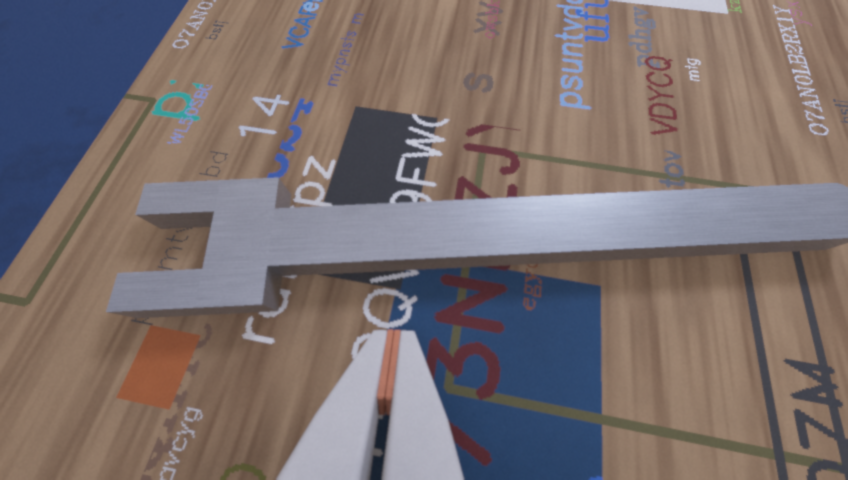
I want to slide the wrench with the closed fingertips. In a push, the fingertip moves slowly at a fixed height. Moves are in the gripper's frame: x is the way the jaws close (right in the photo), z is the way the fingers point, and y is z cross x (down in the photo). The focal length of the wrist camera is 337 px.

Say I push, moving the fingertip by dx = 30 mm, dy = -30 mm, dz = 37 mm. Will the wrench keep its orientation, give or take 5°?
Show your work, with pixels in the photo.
The push goes from [394, 337] to [485, 202].
In the photo, it goes mostly up.
The center of mass is at [463, 234].
The push's line passes through the center of mass.
Pushing up, through the center of mass, slides it with almost no turn.
Answer: Yes.
